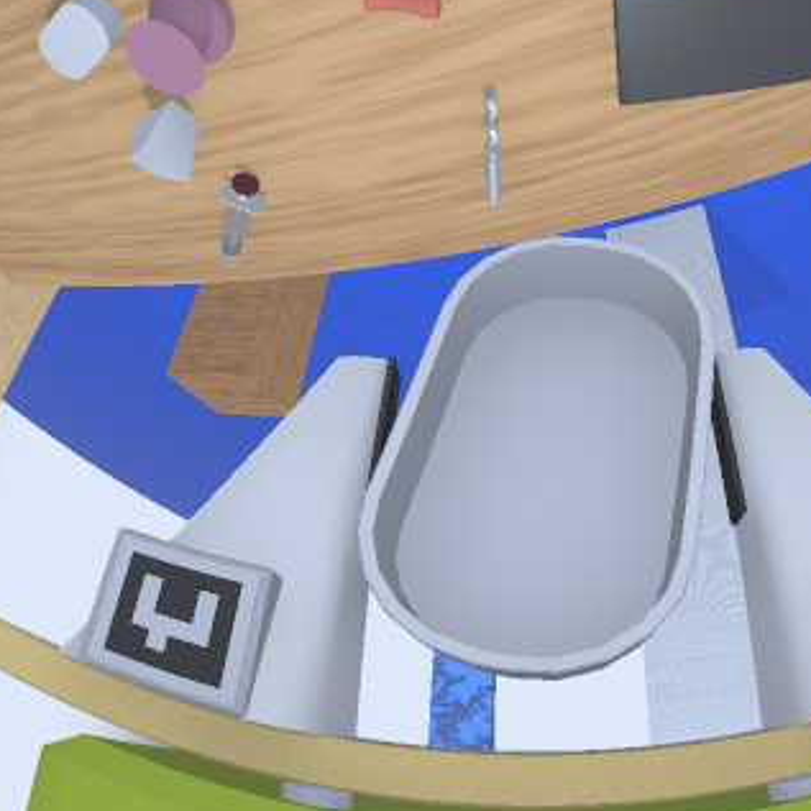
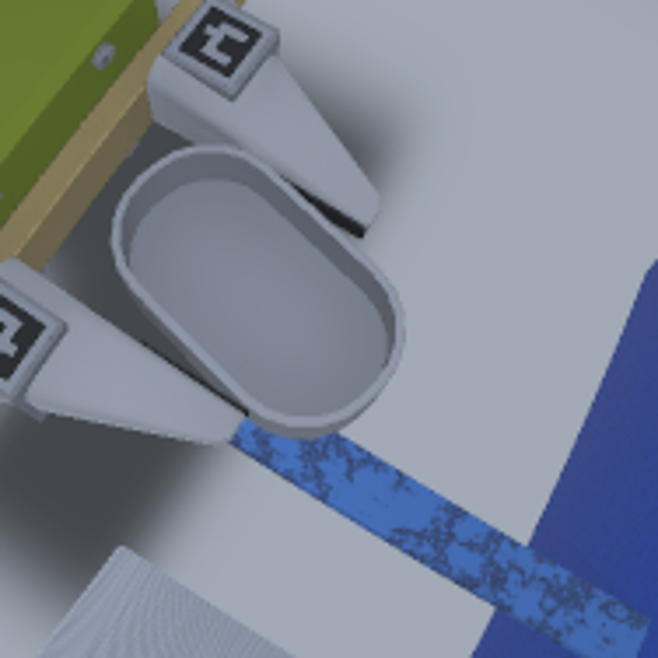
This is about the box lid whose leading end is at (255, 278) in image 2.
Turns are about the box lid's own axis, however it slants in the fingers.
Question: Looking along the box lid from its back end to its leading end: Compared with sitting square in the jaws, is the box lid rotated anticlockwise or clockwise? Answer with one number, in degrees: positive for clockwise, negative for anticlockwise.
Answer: -13
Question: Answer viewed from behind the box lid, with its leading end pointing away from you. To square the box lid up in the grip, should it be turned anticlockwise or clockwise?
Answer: clockwise
